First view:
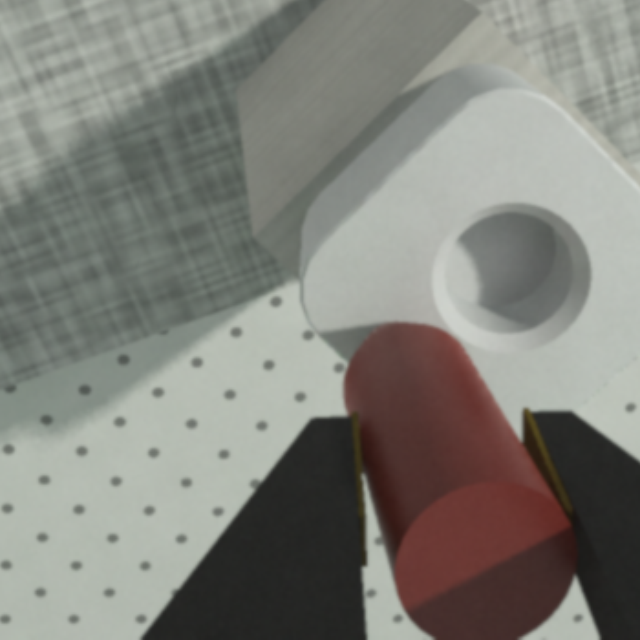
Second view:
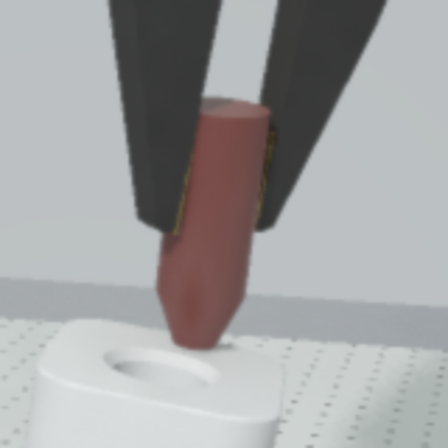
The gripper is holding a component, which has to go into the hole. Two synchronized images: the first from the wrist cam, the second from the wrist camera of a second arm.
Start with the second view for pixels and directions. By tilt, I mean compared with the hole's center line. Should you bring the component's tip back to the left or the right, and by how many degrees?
The left, 4°
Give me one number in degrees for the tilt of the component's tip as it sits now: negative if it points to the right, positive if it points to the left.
-4°
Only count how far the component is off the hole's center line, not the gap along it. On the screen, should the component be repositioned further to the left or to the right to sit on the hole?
It should be repositioned further to the left.
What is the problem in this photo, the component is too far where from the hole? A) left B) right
B
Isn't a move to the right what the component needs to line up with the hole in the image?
No
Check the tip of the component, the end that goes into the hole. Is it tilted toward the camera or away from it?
Away from it
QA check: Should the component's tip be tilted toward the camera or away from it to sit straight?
The tip should be tilted 5° toward the camera.
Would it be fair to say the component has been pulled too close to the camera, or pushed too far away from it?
pushed
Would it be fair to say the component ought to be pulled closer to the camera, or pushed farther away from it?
pulled
